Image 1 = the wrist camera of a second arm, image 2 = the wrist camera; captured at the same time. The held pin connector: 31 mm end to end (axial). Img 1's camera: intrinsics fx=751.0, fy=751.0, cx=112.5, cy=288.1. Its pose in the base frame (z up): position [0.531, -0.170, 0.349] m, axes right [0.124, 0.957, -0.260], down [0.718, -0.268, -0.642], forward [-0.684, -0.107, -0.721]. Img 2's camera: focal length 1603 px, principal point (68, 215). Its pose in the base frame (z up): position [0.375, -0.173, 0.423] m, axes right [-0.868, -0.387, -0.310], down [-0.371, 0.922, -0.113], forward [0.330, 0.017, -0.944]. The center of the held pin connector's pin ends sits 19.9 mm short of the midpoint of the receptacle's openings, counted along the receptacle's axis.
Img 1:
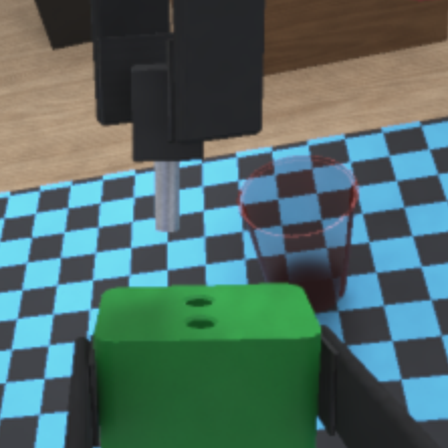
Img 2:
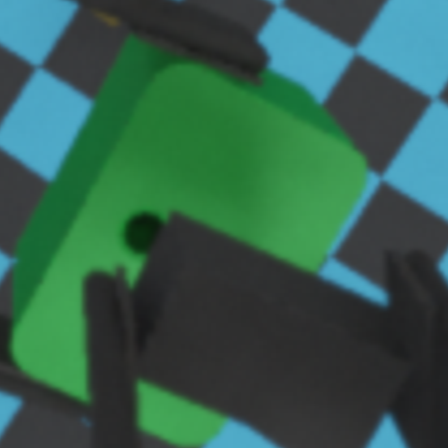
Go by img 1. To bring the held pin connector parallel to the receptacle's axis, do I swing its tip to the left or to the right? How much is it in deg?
right, 1 degree

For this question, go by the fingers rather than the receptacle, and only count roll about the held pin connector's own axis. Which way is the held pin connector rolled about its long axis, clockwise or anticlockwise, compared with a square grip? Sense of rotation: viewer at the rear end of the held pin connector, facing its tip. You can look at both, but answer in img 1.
clockwise

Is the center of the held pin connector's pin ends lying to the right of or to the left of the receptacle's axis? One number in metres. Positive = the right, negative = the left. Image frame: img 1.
-0.0066

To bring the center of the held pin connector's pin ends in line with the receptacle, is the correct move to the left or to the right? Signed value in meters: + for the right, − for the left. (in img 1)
0.0066
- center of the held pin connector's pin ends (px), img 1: (166, 221)
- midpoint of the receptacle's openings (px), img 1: (199, 310)
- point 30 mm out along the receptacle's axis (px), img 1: (198, 171)
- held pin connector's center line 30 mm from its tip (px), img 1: (165, 69)
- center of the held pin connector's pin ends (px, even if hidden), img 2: (231, 261)
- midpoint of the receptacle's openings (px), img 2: (187, 255)
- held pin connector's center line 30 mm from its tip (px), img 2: (272, 367)
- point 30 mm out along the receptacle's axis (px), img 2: (213, 341)
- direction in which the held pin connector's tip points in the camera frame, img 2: [-0.04, -0.32, 0.95]
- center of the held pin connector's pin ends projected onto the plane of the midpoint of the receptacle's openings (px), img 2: (212, 211)
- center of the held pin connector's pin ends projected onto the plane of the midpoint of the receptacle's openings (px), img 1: (169, 311)

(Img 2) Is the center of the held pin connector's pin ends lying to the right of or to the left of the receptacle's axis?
right

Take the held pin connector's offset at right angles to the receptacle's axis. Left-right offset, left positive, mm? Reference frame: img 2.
-4.7 mm
